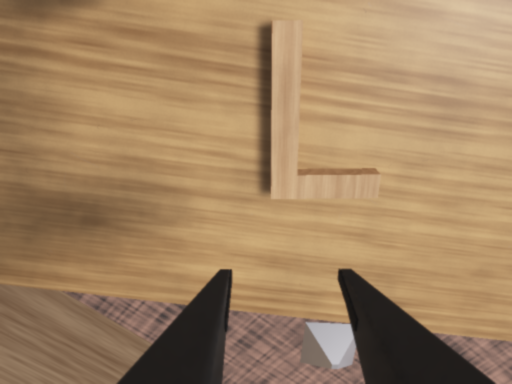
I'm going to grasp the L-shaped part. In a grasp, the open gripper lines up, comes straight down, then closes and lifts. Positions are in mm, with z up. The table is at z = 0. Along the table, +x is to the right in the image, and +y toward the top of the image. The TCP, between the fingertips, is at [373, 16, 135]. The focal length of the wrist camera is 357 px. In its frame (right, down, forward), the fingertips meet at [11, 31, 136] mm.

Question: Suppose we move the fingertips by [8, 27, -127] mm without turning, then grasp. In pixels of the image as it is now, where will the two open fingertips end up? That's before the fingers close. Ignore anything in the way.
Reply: [254, 126] and [314, 126]

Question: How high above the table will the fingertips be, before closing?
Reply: 9 mm

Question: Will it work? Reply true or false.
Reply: true

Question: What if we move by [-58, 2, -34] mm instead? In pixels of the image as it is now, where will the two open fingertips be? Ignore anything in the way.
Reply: [113, 225] and [199, 225]

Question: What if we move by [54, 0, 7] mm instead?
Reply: [378, 286] and [489, 285]
